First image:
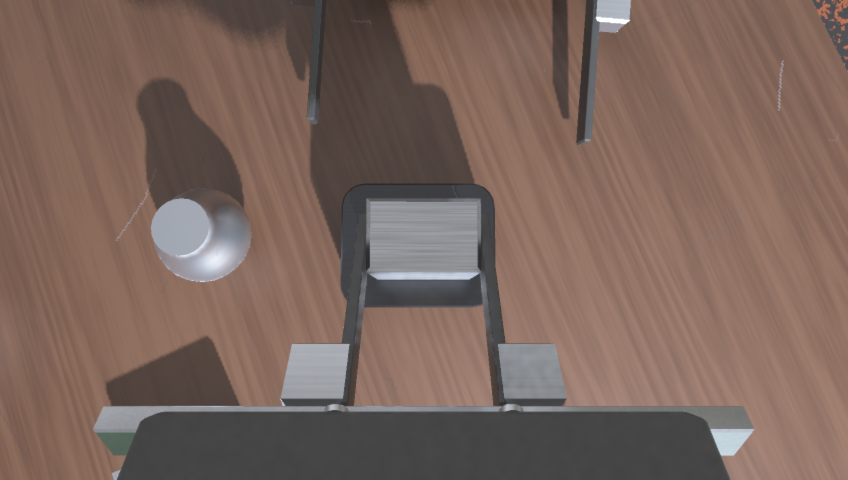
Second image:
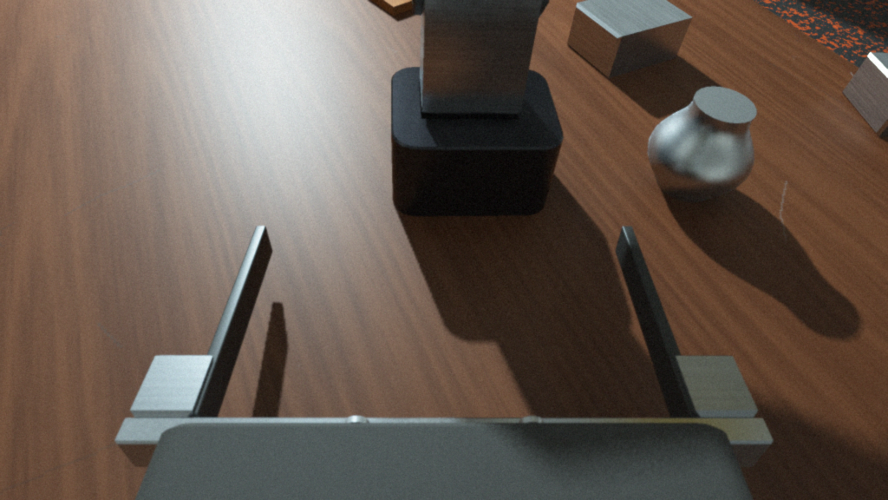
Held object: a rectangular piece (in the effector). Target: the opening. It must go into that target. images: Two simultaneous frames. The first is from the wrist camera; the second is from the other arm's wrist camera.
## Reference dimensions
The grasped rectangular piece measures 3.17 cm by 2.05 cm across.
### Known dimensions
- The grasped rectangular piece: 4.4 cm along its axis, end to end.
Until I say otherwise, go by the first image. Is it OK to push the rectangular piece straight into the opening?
Yes. It's lined up and straight, so guide it straight in.
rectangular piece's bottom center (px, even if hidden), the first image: x=423, y=250
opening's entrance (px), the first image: x=423, y=250
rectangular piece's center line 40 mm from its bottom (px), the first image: x=423, y=236
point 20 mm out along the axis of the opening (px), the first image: x=423, y=244
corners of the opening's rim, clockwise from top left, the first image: x=378, y=221, x=468, y=221, x=469, y=280, x=378, y=280
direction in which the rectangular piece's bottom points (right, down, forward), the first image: [0.00, 0.12, 0.99]
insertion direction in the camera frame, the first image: [0.00, 0.12, 0.99]
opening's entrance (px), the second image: x=467, y=99
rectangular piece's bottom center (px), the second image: x=468, y=96
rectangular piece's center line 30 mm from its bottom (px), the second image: x=477, y=8
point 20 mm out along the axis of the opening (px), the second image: x=473, y=44
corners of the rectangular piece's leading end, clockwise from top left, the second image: x=423, y=80, x=508, y=81, x=515, y=113, x=425, y=113
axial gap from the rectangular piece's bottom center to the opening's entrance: 1.3 mm
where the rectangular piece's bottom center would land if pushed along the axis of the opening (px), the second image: x=468, y=99
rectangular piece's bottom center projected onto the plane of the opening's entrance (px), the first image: x=423, y=250
